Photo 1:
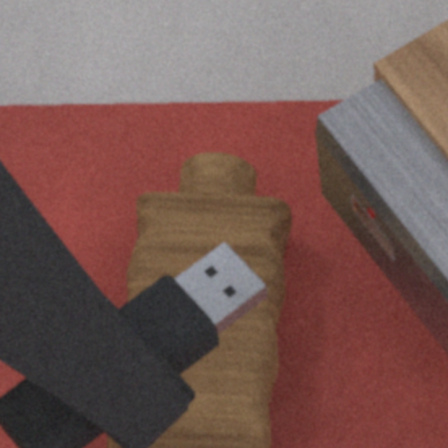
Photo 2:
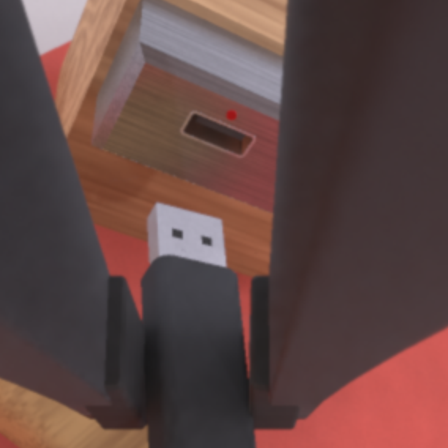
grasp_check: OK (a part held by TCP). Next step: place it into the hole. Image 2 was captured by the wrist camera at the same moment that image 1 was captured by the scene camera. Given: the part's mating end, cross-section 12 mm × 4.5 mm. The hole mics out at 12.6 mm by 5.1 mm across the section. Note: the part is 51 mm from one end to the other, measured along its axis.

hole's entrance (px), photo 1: (372, 227)
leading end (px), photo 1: (246, 268)
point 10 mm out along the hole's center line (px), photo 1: (326, 255)
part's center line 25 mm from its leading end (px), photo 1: (135, 352)
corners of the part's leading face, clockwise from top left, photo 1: (224, 240), (266, 285), (268, 296), (227, 252)
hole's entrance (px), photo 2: (218, 134)
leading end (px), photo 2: (184, 218)
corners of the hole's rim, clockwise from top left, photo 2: (193, 112), (254, 137), (241, 156), (181, 132)
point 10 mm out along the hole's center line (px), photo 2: (217, 174)
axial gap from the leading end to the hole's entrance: 23 mm
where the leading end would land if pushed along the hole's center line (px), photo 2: (188, 123)
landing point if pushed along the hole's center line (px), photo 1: (354, 203)

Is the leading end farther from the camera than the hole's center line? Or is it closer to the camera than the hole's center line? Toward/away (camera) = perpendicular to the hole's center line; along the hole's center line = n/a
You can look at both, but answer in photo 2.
closer

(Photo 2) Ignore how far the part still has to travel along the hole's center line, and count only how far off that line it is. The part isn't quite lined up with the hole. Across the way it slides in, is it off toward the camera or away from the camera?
toward

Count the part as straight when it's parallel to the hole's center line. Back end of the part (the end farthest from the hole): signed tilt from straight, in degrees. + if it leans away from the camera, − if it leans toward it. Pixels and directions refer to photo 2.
3°

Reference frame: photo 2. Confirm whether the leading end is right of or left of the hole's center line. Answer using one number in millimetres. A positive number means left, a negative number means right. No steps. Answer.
6

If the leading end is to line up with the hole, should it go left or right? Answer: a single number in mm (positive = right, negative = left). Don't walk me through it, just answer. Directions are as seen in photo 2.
6

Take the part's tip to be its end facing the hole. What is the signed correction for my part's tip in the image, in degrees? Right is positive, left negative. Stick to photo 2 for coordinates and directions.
5°

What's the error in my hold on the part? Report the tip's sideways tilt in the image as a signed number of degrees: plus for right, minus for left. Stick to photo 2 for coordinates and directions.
-5°

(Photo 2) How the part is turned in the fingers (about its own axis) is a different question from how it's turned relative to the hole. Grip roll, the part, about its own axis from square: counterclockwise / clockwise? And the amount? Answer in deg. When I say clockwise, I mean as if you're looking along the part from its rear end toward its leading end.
27° clockwise

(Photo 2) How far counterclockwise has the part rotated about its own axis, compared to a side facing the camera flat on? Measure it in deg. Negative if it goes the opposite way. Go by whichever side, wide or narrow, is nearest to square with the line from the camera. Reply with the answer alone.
-27

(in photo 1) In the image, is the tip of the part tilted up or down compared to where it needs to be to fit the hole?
up

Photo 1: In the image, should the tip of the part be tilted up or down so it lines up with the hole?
down
